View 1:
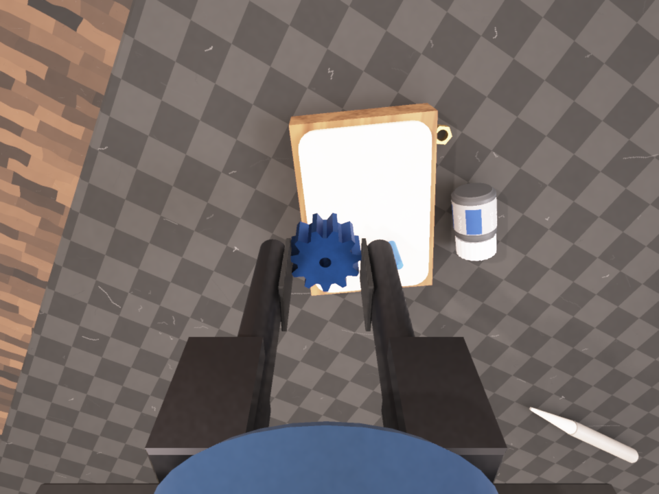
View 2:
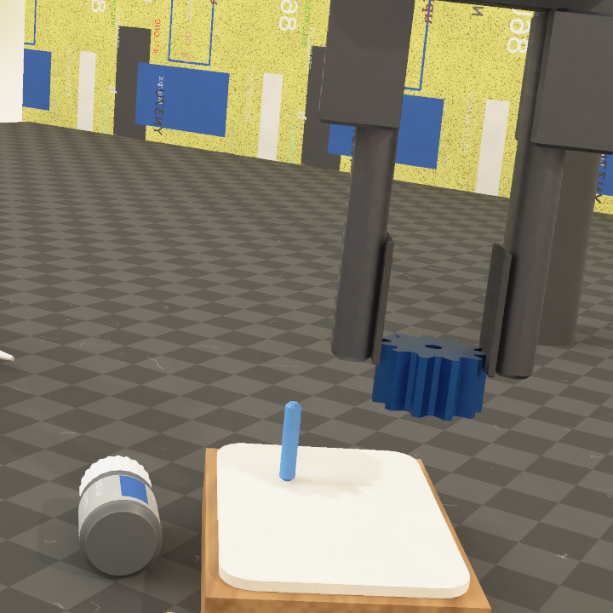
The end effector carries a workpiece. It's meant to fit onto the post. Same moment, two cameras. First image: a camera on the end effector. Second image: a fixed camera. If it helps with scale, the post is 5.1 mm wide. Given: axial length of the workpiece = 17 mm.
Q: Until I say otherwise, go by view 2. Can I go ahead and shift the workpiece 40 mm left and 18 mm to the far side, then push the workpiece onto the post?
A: No. Swing the workpiece's rear end 3° to the near side, pivoting on its leading end. Then make that move, and slide it straight on.
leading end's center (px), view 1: x=325, y=242
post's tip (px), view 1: x=399, y=266
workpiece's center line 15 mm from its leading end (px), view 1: x=325, y=259
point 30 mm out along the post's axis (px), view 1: x=410, y=300
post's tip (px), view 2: x=293, y=402
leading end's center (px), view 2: x=425, y=404
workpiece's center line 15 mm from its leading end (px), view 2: x=432, y=354
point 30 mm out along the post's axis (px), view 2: x=301, y=310
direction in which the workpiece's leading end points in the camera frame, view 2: [-0.11, 0.98, 0.18]
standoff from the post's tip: 10 mm
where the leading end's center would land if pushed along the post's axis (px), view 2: x=422, y=435
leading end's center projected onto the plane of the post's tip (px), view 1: x=324, y=232
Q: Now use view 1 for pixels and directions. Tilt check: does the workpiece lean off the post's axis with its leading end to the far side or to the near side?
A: near side
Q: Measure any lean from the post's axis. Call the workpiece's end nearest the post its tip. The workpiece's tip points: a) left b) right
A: b
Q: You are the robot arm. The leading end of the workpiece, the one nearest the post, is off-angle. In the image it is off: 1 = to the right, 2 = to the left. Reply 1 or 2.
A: 1
